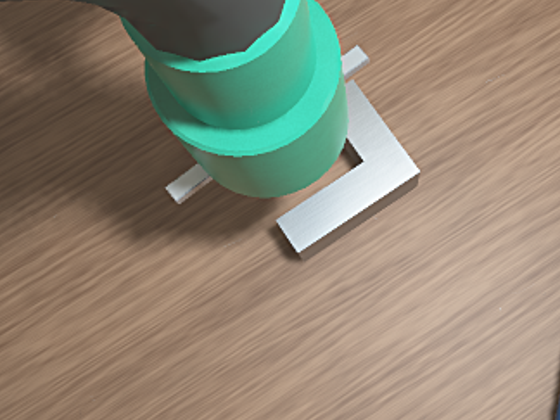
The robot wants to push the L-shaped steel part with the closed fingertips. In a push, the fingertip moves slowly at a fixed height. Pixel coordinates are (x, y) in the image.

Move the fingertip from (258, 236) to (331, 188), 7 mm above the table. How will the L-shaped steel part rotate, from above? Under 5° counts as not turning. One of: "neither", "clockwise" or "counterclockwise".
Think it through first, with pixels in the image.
In the image, it goes mostly right.
The center of mass is at (353, 176).
The push's line passes through the center of mass.
Pushing right, through the center of mass, slides it with almost no turn.
Answer: neither
